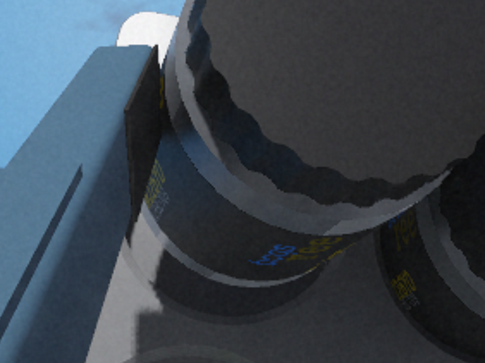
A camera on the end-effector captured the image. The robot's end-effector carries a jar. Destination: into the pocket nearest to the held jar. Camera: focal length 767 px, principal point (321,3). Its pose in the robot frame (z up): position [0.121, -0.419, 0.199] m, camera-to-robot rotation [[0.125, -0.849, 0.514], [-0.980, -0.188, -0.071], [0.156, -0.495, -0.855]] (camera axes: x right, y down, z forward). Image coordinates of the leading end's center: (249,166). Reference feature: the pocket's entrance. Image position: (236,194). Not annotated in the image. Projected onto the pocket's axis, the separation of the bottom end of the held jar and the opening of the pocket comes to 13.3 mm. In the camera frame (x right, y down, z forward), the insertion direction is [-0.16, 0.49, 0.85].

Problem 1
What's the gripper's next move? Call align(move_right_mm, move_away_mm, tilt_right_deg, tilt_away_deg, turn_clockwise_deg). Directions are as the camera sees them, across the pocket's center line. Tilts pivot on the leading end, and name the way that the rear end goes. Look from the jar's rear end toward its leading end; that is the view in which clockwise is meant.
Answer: align(-1.4, -2.8, -10, -3, 0)
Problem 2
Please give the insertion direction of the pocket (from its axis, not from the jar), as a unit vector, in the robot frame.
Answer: [0.00, 0.00, -1.00]
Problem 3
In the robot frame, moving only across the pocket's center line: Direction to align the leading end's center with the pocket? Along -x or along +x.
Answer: -x
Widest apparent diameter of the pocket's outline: 228 px
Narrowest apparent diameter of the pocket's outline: 223 px
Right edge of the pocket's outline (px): (346,218)
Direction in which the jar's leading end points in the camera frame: [-0.32, 0.49, 0.81]
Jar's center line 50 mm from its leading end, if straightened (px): (272,72)
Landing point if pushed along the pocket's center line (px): (245,184)
